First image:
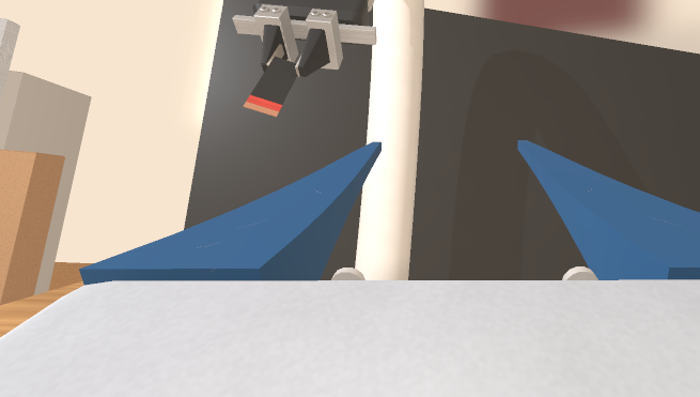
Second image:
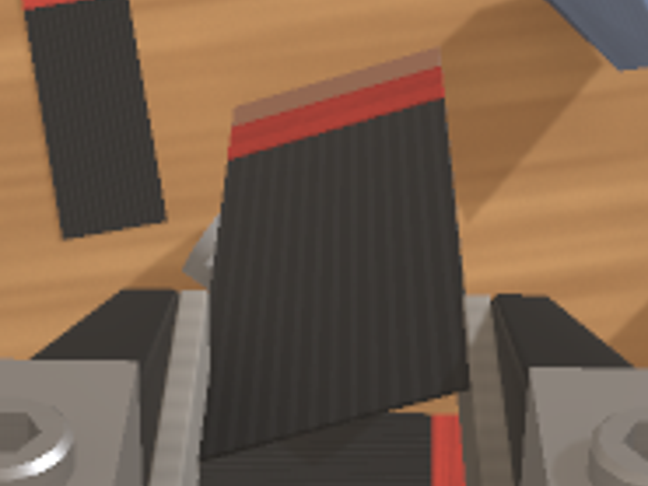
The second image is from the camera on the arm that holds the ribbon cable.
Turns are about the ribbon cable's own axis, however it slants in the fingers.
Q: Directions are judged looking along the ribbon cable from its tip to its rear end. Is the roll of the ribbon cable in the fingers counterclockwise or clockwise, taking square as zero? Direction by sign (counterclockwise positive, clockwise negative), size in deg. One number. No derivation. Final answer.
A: -19

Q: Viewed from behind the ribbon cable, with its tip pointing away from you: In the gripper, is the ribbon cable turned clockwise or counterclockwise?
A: counterclockwise

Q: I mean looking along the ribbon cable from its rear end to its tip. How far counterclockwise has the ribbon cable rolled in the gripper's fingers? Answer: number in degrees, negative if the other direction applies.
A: 19
